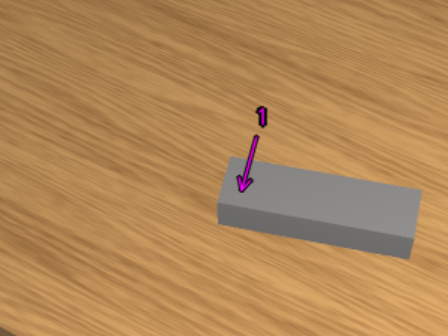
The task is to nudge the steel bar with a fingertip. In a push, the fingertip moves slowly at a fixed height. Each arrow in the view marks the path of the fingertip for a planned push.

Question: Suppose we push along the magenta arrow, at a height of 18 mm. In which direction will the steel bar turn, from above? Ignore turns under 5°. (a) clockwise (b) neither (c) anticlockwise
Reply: c
